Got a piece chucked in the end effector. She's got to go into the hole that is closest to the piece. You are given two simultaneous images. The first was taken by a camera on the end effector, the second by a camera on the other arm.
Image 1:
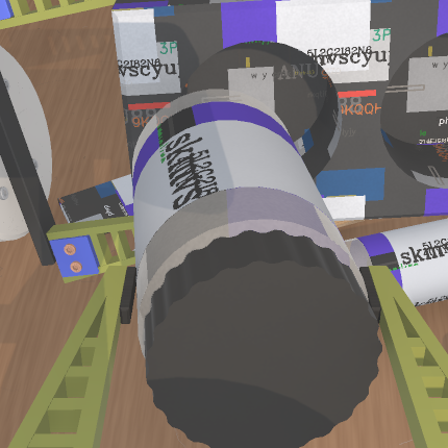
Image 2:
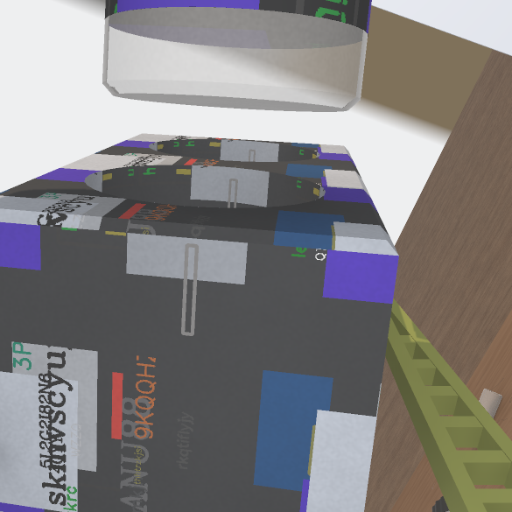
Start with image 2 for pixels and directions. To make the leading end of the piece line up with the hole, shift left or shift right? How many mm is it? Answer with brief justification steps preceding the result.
Leading end at (229, 103), hole at (204, 182)
Gap along the axis ≈ 17.8 mm
Pushed straight in, it lands at (223, 196)
Its miss has a component of 19.6 px right
Scale that way ≈ 4.89 px/mm
Offset = 19.6 / 4.89 = 4.0 mm
=> Left, 4.0 mm
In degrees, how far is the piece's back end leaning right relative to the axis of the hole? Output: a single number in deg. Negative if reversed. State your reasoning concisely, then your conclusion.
Leading end at (229, 103)
10 mm back along its center line: (233, 48)
If it were straight, that would be at (232, 47)
The difference has a component of 1.0 px right
At about 5.45 px/mm, that's 1.0 / 5.45 = 0.2 mm
Its back end leans asin(0.2 / 10) = 1° that way, so its leading end points left
=> 1
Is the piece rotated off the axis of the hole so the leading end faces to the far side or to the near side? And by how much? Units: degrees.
Near side, 6°
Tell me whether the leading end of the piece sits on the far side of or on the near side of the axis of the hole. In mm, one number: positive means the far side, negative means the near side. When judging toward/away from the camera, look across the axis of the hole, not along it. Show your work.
Image 2: leading end at (229, 103), hole at (204, 182)
Image 1: leading end at (213, 166), hole at (258, 124)
Let g be the gap along the axis, d the offset away from image 2's camera, and s the offset to the right in image 2
s ≈ 4.0 mm
In image 2 it looks 15.0 mm out along the axis: 0.99 g + 0.17 d = 15.0
In image 1 it looks -14.7 mm across the axis (right is positive): 1.0 d + 0.03 s = -14.7
Solving: g = 17.7 mm, d = -14.8 mm
=> -14.8
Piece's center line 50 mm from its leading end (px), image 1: (234, 245)
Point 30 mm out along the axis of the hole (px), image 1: (263, 161)
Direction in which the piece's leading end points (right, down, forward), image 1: [-0.11, -0.48, 0.87]
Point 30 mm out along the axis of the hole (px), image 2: (212, 36)
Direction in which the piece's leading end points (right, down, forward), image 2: [-0.07, 0.98, 0.18]
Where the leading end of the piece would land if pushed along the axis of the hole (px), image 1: (213, 144)
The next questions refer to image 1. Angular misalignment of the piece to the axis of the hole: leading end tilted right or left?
Left
